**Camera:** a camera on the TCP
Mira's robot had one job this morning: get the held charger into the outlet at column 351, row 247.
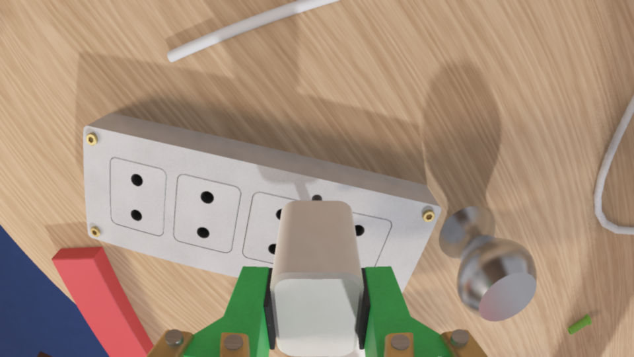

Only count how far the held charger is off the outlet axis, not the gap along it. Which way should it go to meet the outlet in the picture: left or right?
Right
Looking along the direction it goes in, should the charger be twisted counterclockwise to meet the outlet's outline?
No.
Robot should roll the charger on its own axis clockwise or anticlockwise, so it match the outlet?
clockwise
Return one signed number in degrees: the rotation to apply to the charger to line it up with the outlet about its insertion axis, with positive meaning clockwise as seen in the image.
14.4
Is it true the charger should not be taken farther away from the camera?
No
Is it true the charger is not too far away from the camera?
Yes
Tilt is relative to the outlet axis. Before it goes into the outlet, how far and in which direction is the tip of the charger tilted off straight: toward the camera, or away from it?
2.6° toward the camera
